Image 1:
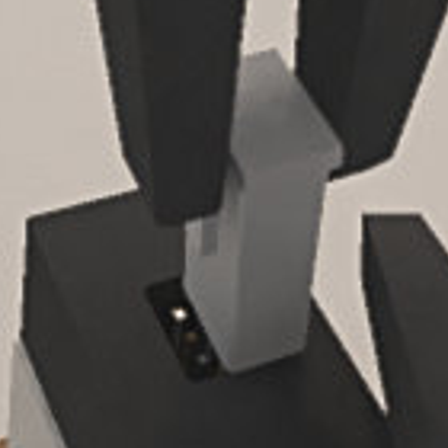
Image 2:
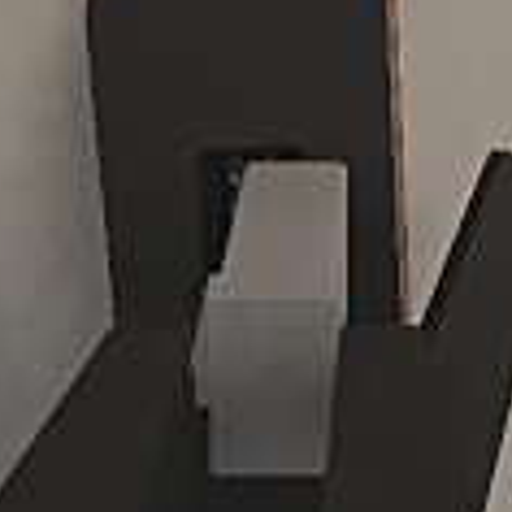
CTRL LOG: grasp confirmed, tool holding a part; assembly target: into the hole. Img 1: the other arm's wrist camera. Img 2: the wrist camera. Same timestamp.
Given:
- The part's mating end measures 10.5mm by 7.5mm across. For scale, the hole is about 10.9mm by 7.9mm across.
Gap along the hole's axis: 0.6 mm
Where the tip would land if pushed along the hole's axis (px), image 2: (296, 224)
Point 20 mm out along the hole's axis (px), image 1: (236, 166)
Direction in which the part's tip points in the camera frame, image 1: [-0.03, 0.77, 0.63]
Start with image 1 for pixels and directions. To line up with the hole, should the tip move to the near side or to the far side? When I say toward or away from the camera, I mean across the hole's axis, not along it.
Near side
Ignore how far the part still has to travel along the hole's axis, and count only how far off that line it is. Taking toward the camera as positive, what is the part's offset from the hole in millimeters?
-1.0 mm
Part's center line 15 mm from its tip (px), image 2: (284, 315)
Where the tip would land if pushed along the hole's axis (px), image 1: (242, 320)
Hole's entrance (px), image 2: (253, 215)
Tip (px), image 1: (243, 317)
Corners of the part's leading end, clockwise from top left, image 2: (244, 161), (346, 161), (348, 293), (247, 293)
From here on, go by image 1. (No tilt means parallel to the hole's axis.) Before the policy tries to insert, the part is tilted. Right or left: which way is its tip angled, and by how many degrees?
Right, 5 degrees
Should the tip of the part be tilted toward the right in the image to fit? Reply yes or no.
no
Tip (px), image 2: (296, 227)
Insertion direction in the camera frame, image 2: [-0.07, -0.33, 0.94]
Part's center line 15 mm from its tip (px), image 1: (253, 200)
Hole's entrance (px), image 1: (205, 322)
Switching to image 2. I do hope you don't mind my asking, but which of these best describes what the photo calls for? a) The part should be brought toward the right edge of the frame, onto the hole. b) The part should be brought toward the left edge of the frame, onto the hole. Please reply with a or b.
b
